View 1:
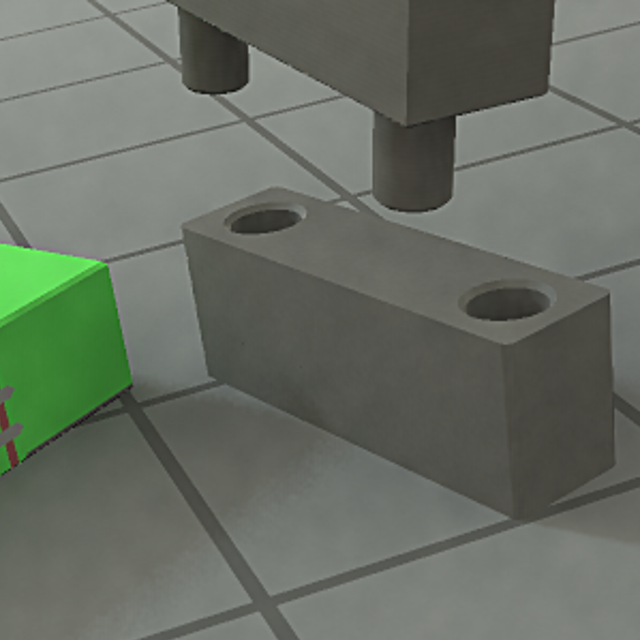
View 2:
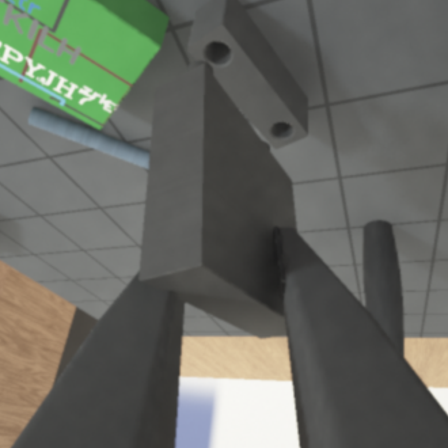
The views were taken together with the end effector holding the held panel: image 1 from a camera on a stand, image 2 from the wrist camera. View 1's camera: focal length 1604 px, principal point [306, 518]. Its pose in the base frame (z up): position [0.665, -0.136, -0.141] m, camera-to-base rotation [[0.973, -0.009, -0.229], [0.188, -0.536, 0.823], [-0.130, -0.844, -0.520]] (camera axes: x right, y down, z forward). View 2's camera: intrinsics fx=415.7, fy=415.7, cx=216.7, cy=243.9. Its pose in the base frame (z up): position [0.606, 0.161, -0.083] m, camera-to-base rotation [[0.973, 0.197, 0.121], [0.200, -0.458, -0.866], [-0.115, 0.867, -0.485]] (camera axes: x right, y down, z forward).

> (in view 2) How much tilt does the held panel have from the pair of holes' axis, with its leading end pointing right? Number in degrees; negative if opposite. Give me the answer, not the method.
-7
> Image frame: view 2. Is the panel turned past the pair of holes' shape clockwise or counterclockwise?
clockwise
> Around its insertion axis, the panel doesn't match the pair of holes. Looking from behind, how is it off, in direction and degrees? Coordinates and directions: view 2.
Clockwise by 8°
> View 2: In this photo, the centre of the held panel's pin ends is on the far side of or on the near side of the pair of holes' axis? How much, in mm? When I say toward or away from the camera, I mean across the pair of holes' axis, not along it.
4.1 mm to the near side
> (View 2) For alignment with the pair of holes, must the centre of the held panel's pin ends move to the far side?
yes
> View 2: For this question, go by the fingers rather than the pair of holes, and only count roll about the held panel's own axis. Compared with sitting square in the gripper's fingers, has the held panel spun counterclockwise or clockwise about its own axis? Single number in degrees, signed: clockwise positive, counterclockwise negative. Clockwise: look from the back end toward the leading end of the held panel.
-28
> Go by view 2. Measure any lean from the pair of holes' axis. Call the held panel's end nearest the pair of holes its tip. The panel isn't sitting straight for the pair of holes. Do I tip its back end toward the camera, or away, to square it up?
Toward
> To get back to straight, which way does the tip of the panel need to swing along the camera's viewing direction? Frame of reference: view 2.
Away from the camera
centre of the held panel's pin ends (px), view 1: [306, 137]
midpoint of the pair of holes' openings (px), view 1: [376, 255]
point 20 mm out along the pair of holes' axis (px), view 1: [358, 96]
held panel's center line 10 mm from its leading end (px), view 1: [305, 55]
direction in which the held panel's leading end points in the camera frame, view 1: [0.01, 0.83, 0.56]
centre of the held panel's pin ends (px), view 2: [232, 112]
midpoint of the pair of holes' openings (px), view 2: [252, 96]
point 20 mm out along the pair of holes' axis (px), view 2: [249, 133]
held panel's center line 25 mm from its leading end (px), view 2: [234, 166]
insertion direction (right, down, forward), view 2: [0.12, -0.87, 0.48]
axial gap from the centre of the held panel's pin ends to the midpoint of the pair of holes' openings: 14.6 mm
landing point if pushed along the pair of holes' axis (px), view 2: [236, 86]
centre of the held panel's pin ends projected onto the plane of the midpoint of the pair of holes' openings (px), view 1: [321, 249]
